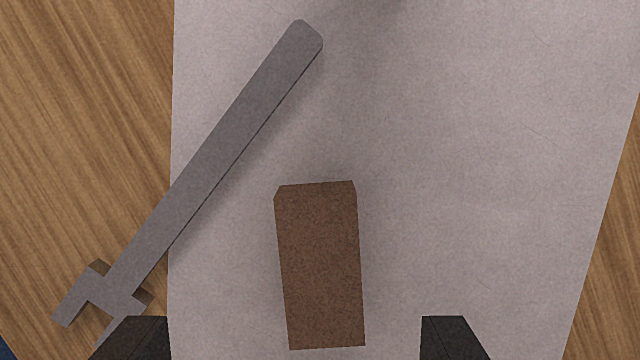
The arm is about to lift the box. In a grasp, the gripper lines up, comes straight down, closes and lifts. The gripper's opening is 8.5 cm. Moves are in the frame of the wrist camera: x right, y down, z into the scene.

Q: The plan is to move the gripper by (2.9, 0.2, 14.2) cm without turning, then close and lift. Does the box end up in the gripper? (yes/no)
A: no

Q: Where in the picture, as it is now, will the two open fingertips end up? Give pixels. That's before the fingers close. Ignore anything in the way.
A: (289, 259) and (407, 259)
